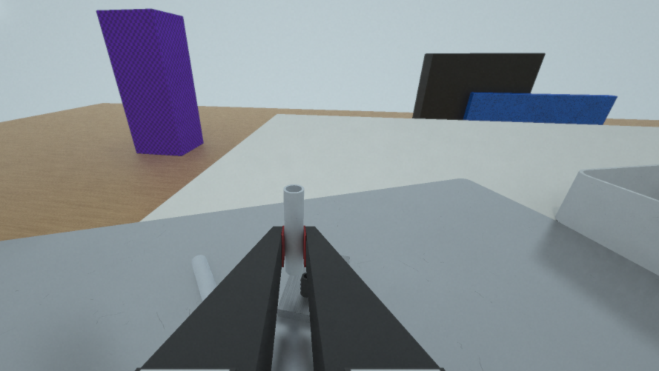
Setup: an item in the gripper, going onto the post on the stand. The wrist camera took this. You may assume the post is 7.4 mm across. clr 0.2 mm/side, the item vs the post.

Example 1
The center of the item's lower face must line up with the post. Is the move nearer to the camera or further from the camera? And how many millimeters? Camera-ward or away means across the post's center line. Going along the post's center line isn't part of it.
Nearer, 0.9 mm
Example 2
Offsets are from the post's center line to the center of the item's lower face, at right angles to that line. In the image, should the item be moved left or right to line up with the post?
Right
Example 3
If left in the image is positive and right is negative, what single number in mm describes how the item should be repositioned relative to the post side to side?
-7.3 mm
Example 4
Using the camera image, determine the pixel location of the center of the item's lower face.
(294,269)
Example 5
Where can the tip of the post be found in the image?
(306,276)
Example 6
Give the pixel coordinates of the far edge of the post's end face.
(306,272)
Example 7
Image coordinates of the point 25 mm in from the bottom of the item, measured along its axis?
(293,233)
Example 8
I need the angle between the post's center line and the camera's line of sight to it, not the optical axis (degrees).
46°
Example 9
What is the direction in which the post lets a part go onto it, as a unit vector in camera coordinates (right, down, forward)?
[0.00, 0.88, 0.47]
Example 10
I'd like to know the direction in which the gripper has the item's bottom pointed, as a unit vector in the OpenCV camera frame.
[0.00, 0.88, 0.47]
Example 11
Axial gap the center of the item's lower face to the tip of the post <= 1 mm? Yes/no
No
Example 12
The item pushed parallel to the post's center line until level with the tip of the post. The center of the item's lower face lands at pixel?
(294,274)
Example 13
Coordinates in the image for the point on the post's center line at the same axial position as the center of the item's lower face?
(306,271)
